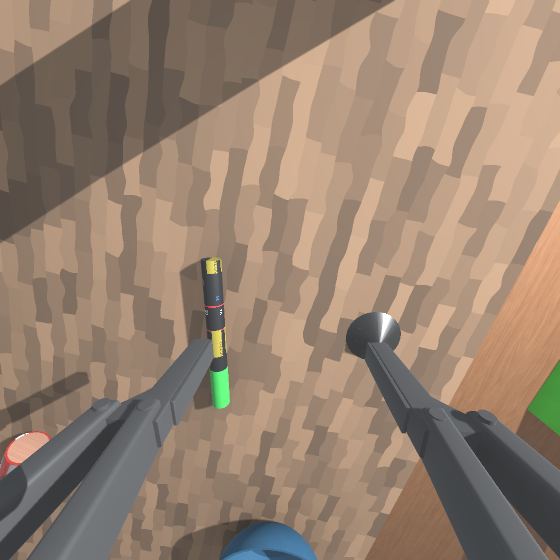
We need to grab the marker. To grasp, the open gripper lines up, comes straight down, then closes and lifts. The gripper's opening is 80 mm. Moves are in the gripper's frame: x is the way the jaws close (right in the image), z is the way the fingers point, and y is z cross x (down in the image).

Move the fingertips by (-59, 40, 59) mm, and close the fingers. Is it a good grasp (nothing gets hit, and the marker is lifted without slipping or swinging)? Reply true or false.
false

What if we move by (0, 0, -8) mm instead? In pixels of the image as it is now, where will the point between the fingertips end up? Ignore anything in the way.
(288, 359)

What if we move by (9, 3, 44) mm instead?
(301, 318)

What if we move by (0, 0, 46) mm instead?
(288, 313)

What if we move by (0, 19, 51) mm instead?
(288, 334)

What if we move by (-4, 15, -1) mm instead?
(280, 375)

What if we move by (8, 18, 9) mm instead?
(302, 369)

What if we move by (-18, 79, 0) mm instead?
(259, 460)

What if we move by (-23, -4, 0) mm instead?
(245, 342)
